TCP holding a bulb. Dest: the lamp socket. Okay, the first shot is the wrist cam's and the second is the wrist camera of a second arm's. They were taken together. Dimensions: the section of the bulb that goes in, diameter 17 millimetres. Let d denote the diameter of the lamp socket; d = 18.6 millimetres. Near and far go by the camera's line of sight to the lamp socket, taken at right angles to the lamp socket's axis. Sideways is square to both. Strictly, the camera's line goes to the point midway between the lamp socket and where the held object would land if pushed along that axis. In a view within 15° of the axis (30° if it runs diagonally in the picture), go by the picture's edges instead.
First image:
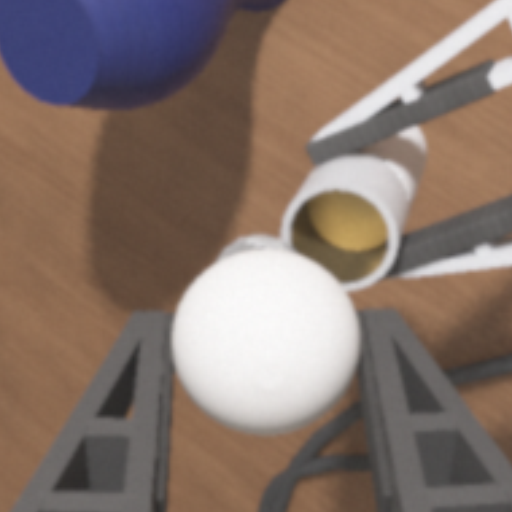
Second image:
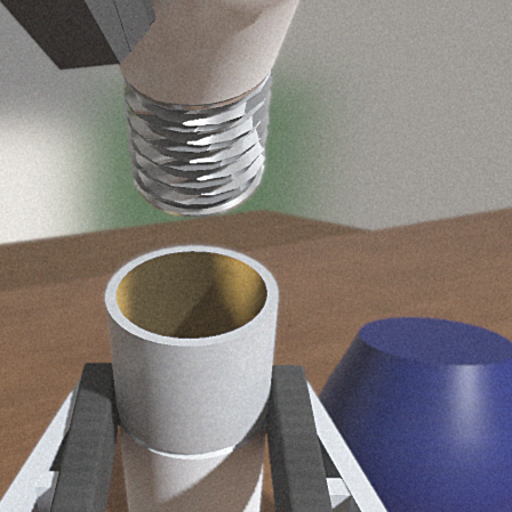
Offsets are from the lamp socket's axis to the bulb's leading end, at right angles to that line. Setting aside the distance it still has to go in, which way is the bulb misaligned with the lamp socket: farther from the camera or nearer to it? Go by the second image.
Farther
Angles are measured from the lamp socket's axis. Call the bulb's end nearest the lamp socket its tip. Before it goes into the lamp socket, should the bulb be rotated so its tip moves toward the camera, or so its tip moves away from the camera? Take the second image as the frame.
It should be rotated so its tip moves toward the camera.
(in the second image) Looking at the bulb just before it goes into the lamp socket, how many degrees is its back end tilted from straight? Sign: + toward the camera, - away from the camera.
+17°
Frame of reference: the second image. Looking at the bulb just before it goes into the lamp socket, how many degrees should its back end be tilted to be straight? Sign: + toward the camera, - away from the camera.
-17°
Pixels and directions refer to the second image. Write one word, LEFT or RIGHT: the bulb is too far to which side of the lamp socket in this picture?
RIGHT
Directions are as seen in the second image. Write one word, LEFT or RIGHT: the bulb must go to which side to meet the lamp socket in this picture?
LEFT
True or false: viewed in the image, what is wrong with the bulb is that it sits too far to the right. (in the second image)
True
